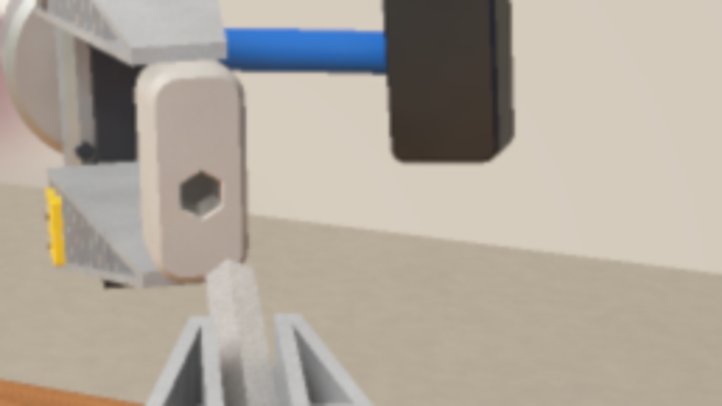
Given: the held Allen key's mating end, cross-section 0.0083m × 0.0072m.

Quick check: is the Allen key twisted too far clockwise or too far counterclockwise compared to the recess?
counterclockwise

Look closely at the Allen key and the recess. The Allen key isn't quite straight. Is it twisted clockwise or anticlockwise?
anticlockwise

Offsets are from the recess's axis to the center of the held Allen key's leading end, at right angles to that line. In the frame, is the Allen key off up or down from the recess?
down

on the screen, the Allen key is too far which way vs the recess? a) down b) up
a

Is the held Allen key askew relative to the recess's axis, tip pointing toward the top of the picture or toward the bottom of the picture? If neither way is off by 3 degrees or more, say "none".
up

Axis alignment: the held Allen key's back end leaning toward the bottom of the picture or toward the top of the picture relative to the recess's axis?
down

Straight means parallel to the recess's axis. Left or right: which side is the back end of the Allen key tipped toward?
Left

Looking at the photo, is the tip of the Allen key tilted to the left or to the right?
To the right.

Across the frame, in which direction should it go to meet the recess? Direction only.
right

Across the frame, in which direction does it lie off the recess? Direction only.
left

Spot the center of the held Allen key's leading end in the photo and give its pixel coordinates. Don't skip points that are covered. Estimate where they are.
(231, 283)

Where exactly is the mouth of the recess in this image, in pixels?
(201, 195)

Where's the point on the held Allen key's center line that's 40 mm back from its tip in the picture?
(247, 398)

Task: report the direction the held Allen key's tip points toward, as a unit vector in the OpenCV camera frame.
[0.02, -0.40, 0.92]

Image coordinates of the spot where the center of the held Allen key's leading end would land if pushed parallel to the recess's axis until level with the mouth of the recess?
(184, 212)
